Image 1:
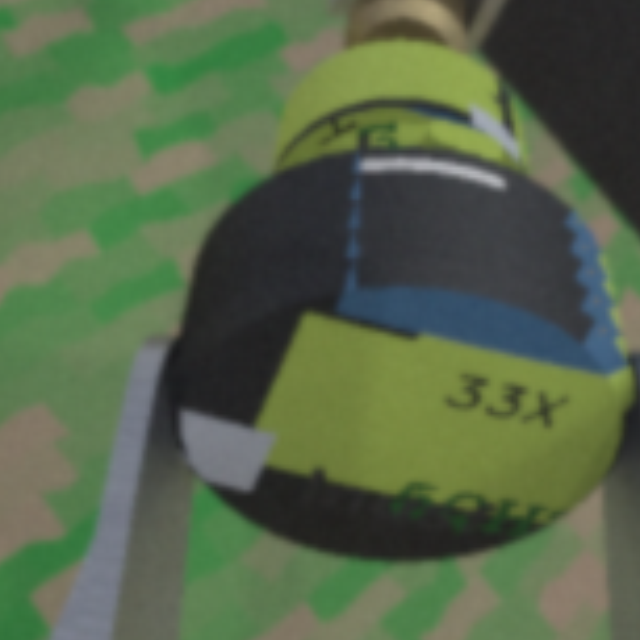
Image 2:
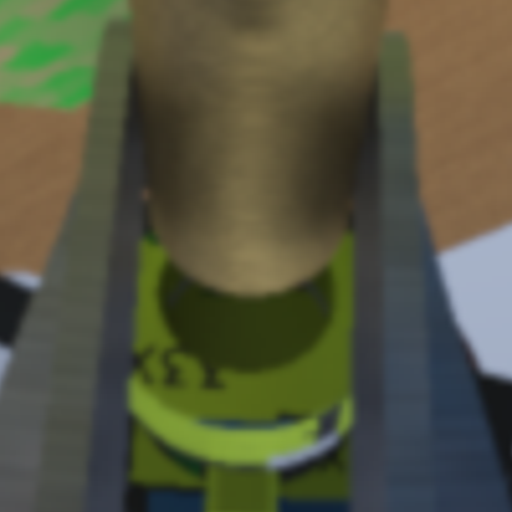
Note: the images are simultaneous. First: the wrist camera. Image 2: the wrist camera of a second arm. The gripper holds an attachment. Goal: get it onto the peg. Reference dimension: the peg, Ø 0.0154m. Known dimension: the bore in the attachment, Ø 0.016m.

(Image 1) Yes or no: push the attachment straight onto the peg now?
Yes. It's lined up and straight, so slide it straight on.
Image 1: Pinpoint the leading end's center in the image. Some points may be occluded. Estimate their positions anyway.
(400, 144)
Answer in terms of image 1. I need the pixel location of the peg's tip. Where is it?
(404, 56)
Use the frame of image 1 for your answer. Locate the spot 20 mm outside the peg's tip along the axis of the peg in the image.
(399, 152)
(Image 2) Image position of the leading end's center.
(246, 292)
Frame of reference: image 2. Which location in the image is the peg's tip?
(249, 214)
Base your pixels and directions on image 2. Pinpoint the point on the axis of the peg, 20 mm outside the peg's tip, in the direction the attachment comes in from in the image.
(245, 300)
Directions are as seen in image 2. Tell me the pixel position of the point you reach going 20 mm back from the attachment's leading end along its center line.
(246, 365)
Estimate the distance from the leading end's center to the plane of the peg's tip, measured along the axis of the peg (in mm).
18
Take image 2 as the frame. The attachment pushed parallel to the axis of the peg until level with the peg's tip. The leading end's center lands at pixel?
(250, 213)
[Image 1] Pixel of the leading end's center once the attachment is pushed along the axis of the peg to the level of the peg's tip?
(404, 57)
